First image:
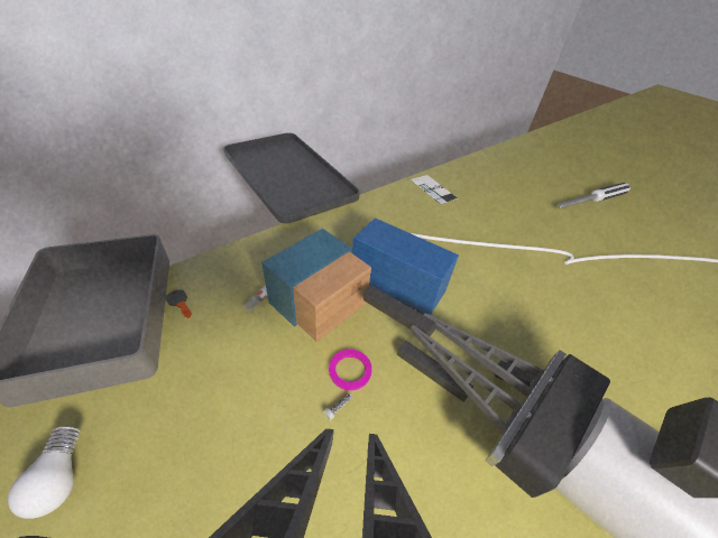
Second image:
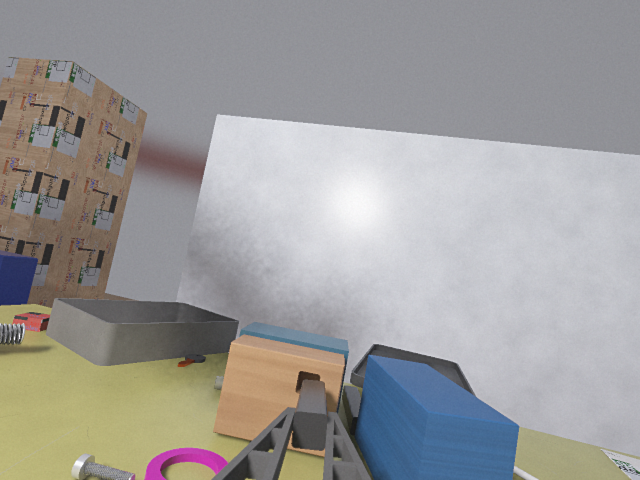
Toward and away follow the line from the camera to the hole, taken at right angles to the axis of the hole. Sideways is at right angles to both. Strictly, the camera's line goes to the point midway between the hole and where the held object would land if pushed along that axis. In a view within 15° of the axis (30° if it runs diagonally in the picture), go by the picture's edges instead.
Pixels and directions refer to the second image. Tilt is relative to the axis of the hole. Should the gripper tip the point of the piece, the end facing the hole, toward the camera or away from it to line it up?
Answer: Toward the camera
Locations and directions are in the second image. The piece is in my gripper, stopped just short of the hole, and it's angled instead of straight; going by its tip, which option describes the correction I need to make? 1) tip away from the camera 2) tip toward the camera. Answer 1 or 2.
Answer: 2
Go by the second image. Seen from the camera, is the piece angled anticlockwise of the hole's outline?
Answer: Yes
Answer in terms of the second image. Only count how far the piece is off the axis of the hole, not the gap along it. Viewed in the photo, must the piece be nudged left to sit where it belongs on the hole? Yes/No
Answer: Yes
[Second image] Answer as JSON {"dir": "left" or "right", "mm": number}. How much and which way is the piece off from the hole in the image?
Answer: {"dir": "right", "mm": 4.0}
